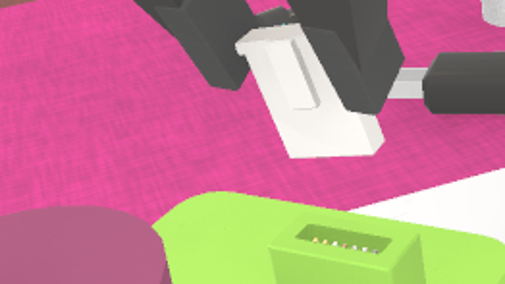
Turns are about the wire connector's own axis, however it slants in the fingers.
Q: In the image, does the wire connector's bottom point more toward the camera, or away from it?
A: away
